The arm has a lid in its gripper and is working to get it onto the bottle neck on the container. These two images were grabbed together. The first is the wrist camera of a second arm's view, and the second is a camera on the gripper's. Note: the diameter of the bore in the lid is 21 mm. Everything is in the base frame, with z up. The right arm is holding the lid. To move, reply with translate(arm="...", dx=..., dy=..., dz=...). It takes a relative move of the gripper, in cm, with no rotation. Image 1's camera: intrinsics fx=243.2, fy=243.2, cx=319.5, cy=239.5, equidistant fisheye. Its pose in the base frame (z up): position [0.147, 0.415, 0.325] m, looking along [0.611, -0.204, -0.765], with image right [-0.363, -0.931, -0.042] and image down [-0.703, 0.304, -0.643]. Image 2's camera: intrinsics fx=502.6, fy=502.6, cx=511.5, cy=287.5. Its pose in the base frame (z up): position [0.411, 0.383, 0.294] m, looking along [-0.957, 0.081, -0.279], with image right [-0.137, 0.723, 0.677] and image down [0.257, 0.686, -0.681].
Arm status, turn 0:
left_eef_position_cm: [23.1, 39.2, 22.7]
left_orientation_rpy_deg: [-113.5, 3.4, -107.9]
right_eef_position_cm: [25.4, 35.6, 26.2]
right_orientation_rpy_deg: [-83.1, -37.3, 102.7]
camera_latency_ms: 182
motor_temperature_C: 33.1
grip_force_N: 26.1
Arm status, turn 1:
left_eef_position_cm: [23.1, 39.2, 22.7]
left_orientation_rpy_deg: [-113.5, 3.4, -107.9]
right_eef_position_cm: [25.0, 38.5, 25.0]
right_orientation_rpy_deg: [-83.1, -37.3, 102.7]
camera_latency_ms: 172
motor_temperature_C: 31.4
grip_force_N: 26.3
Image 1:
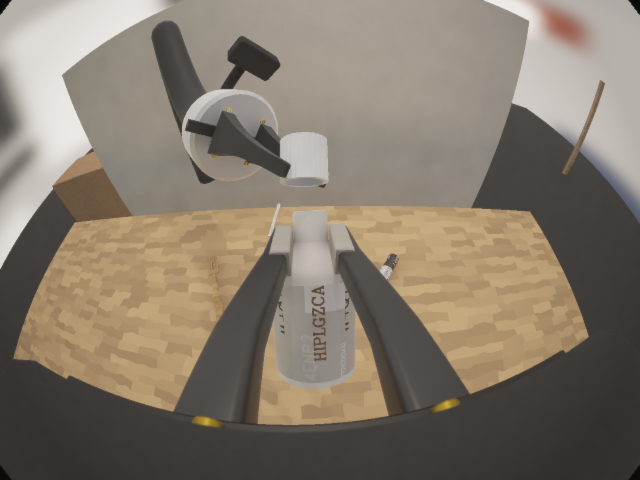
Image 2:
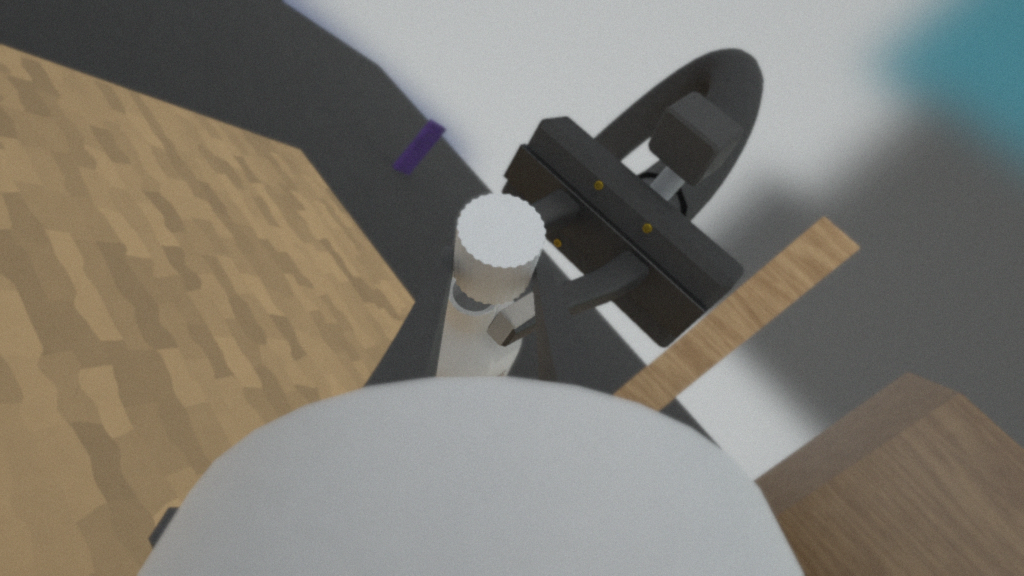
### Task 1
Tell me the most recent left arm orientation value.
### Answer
[-113.5, 3.4, -107.9]
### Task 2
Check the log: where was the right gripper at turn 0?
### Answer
[25.4, 35.6, 26.2]
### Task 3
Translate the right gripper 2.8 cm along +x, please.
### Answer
translate(arm="right", dx=2.8, dy=0.0, dz=0.0)
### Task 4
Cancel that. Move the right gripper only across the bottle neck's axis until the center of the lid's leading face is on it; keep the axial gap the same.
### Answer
translate(arm="right", dx=0.2, dy=-0.3, dz=-0.3)
